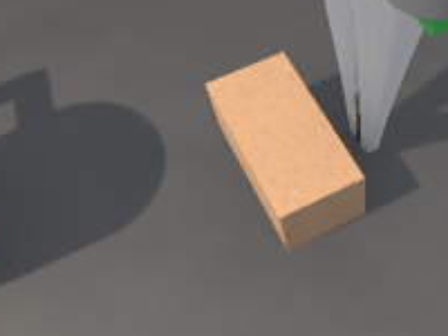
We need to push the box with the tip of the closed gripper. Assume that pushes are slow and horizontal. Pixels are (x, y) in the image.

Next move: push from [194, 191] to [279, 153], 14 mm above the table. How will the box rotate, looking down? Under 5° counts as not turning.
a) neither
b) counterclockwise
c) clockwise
a
